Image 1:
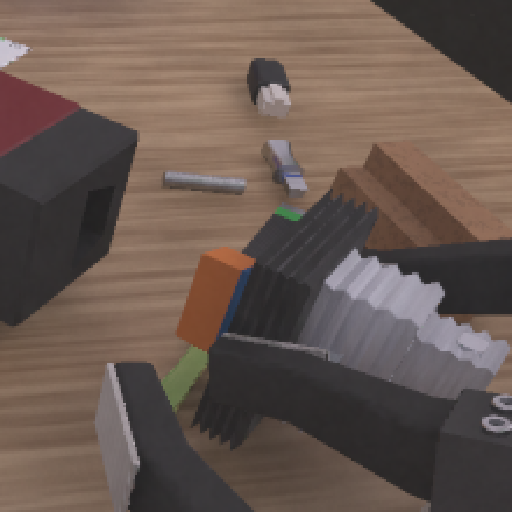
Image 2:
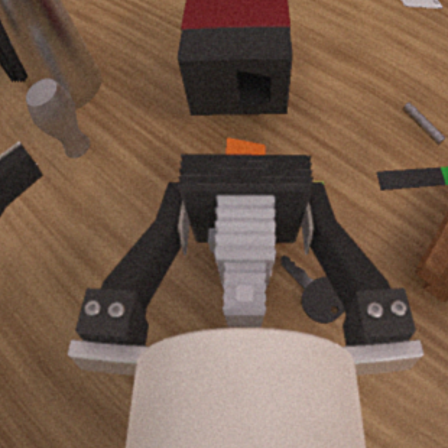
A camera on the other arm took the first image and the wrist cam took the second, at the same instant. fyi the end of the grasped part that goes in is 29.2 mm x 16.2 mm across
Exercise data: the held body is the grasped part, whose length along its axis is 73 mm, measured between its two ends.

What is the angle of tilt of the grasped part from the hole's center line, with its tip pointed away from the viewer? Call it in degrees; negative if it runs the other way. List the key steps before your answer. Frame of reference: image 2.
If it were straight, the grasped part would be seen about 59° from end-on
It's seen about 57° from end-on
Its back end leans 59 - 57 = 2° toward the viewer, so its tip points away from the viewer
So: 2
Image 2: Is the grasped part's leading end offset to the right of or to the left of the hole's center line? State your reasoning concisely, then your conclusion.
Tip at (246, 155), hole at (254, 90)
Gap along the axis ≈ 38.6 mm
Pushed straight in, it lands at (246, 90)
Its miss has a component of 7.6 px to the left
Scale that way ≈ 1.99 px/mm
Offset = 7.6 / 1.99 = 3.8 mm
So: left
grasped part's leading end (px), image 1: (200, 283)
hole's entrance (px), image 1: (94, 222)
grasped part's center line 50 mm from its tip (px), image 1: (375, 365)
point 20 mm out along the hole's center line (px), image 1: (150, 250)
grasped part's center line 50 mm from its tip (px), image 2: (245, 263)
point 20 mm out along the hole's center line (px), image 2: (254, 122)
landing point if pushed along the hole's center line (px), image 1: (87, 227)
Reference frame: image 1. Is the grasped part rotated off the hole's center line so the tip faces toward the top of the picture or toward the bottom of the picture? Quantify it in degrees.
down, 1°
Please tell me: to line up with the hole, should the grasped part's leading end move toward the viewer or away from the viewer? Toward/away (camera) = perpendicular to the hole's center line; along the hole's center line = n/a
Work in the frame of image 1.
away
